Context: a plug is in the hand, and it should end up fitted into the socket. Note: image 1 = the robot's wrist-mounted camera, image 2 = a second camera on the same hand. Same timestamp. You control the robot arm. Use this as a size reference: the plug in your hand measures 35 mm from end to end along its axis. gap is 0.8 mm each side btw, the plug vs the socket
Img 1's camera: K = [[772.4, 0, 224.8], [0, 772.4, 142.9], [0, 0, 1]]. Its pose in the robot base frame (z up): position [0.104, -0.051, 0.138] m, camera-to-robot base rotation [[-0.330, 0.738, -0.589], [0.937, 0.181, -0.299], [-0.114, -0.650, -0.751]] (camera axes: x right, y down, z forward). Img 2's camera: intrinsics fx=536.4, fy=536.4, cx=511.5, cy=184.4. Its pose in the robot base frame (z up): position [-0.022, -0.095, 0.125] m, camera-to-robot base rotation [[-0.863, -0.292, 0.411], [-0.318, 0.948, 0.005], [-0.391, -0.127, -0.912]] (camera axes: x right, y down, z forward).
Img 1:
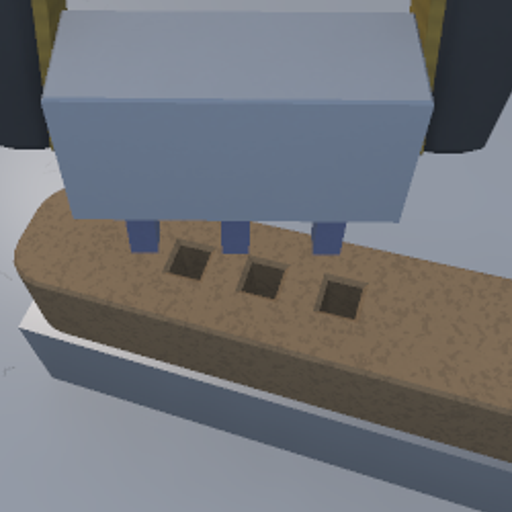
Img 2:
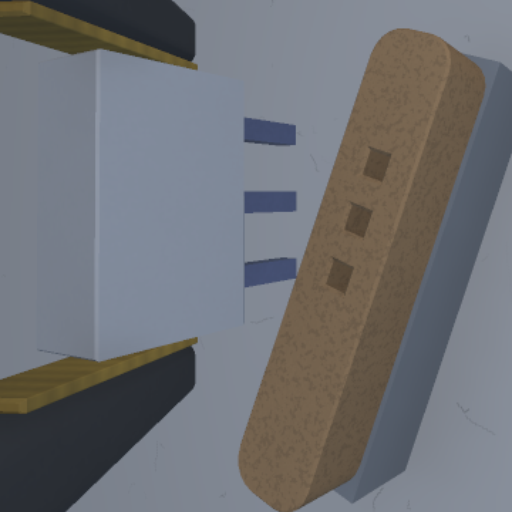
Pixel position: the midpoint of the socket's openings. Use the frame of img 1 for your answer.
(262, 278)

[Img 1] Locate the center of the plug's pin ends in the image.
(235, 242)

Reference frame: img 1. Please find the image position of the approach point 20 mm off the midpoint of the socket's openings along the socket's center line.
(251, 198)

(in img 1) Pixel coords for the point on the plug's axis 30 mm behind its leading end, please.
(237, 86)

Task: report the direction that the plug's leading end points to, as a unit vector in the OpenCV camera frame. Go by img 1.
[0.01, 0.64, 0.77]

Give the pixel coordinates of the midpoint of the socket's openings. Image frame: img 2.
(355, 221)

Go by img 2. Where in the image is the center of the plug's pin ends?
(288, 201)

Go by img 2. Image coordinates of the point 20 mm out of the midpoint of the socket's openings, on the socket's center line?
(277, 213)

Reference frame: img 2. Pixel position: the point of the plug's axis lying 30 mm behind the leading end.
(107, 204)

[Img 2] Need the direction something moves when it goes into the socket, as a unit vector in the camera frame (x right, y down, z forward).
[0.39, 0.13, 0.91]

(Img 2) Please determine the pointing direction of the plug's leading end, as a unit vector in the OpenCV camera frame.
[0.41, 0.02, 0.91]

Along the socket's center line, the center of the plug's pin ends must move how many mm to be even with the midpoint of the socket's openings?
15 mm

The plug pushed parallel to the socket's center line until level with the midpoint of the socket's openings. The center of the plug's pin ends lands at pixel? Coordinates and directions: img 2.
(343, 208)

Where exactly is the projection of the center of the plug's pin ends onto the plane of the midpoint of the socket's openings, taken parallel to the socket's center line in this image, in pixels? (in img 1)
(245, 297)

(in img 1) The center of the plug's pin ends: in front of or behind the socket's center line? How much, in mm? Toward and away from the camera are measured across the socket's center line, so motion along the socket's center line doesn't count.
In front, 3 mm

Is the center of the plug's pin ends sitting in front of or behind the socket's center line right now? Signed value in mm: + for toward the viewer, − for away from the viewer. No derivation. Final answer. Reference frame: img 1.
3

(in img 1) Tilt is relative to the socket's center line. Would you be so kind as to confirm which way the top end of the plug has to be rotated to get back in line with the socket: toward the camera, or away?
Away

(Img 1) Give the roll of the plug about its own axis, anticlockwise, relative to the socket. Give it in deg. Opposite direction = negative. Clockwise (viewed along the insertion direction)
18

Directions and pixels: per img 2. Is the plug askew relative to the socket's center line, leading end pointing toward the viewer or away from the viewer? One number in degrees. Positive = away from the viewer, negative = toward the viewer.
-1
